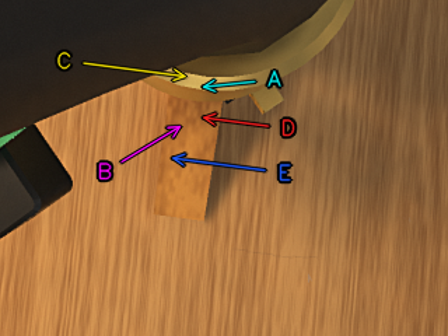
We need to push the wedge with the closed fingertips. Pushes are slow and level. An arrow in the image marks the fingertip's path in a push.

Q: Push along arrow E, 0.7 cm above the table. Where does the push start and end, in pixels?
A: From (265, 170) to (173, 158)

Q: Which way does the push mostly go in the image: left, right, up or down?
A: left

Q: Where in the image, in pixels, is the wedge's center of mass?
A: (192, 117)

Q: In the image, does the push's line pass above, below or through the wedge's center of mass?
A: Below it

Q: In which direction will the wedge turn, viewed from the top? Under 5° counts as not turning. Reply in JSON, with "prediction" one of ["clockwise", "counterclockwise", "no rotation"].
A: {"prediction": "clockwise"}
